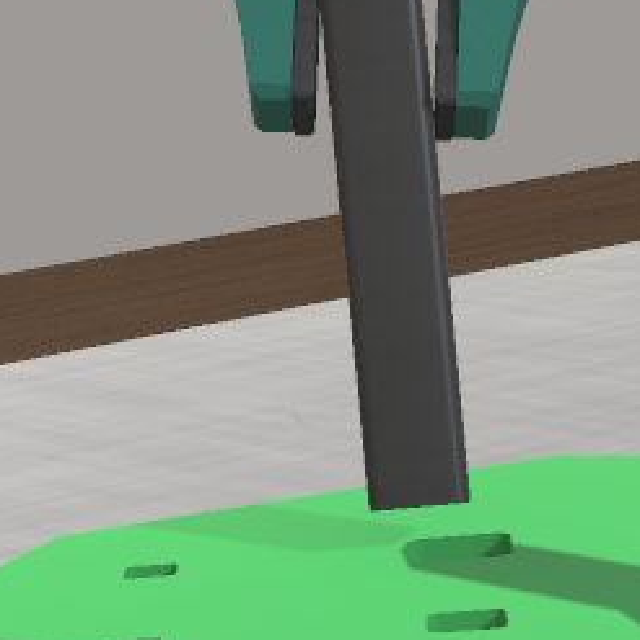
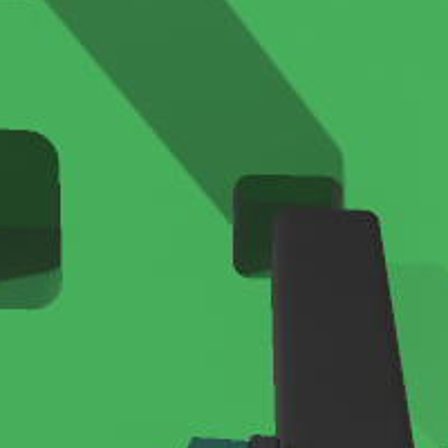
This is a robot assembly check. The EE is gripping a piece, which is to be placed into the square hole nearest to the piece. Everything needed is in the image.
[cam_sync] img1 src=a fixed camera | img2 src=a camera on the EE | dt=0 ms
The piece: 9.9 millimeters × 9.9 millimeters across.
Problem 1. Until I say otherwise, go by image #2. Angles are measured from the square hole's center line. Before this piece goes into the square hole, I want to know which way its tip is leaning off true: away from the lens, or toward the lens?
Toward the lens

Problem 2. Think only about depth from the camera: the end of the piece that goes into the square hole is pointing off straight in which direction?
Toward the camera

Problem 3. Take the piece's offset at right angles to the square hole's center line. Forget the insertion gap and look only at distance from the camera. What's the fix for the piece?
Move it toward the camera.

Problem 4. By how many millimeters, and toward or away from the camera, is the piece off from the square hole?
1.6 mm away from the camera.

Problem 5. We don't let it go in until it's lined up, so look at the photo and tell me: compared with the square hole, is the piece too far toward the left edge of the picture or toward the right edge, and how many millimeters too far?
Toward the right edge, 3.4 mm
